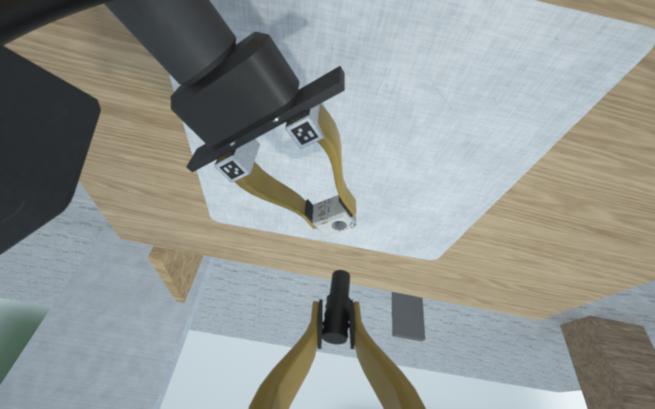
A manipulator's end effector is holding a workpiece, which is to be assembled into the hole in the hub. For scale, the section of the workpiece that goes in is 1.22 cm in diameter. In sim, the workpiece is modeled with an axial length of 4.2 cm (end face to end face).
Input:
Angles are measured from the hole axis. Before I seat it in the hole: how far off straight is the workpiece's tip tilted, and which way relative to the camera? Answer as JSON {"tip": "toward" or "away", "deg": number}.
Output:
{"tip": "away", "deg": 7}
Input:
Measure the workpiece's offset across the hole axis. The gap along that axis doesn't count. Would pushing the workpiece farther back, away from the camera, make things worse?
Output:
No
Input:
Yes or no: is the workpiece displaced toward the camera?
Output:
Yes
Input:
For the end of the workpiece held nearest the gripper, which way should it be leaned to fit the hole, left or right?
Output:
right
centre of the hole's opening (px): (339, 225)
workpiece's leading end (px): (341, 275)
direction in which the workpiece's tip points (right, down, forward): [0.12, -0.67, 0.73]
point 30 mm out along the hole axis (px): (339, 258)
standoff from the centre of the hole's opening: 49.3 mm
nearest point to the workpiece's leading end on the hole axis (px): (340, 283)
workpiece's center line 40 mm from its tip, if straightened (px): (343, 338)
